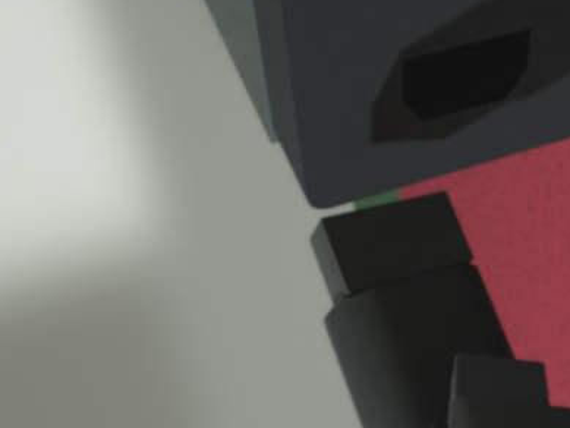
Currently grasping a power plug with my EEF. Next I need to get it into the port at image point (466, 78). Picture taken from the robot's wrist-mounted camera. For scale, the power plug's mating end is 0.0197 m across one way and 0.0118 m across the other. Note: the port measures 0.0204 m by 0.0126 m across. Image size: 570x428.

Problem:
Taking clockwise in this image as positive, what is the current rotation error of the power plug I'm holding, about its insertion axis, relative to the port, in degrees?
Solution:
+11°

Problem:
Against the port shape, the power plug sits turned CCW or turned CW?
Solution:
CW

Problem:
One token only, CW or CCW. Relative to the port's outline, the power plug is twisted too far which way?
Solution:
CW

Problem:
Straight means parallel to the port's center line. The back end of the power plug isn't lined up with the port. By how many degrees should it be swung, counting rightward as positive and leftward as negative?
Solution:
+8°

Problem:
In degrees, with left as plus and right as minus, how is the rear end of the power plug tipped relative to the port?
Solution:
+8°

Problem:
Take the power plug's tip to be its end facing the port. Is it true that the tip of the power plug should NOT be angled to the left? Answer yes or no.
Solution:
no

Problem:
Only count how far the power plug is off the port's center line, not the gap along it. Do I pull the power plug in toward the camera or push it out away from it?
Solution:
Pull it in toward the camera, 4 mm.

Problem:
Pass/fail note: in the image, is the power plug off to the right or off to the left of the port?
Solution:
Off to the left

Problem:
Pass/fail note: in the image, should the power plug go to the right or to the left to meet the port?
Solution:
To the right

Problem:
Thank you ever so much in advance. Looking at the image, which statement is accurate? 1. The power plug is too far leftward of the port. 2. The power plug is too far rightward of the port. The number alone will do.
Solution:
1

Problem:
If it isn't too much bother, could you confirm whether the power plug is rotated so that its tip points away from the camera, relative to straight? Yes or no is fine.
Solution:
No

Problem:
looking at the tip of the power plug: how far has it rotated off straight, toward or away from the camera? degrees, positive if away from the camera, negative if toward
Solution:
-20°

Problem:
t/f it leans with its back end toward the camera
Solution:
false
